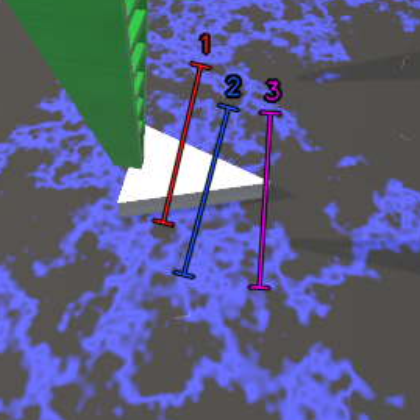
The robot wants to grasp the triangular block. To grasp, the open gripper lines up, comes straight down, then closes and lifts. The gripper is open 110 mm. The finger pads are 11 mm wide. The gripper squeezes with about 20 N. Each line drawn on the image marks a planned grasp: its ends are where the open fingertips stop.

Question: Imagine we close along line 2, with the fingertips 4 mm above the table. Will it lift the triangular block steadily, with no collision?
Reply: Yes
